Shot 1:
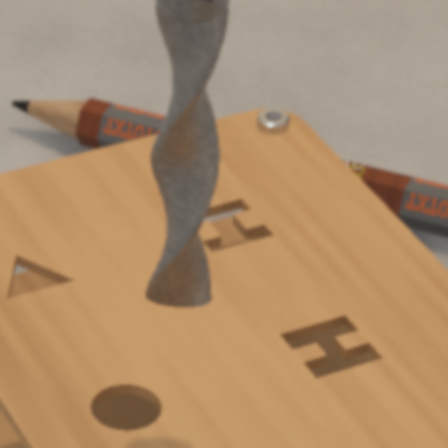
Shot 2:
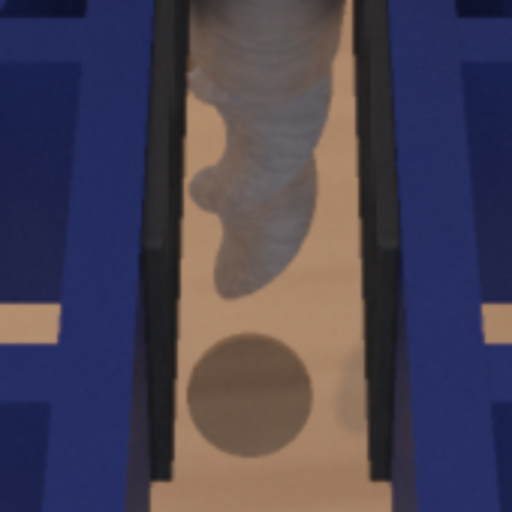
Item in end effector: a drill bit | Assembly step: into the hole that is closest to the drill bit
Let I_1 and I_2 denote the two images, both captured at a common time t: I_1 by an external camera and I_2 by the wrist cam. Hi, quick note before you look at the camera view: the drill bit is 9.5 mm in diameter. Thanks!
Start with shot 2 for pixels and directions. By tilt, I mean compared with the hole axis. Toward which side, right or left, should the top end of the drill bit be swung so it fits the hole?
left
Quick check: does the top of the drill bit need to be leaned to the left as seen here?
Yes.
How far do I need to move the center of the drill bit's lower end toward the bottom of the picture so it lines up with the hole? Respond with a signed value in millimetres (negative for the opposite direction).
8
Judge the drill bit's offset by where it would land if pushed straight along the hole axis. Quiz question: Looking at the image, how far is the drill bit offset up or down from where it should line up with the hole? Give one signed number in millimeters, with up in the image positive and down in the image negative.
+8 mm
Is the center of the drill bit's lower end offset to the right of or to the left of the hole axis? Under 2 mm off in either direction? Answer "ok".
ok
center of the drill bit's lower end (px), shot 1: (178, 298)
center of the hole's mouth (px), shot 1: (126, 407)
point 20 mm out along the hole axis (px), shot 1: (128, 299)
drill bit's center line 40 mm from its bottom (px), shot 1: (189, 59)
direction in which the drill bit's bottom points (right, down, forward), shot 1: [-0.03, 0.75, 0.67]
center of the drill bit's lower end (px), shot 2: (248, 245)
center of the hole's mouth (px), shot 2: (249, 394)
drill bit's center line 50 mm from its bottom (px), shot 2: (264, 22)
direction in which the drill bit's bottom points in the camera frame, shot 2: [-0.03, 0.39, 0.92]
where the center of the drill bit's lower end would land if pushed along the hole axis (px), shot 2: (250, 304)
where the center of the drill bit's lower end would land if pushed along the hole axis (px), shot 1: (174, 396)
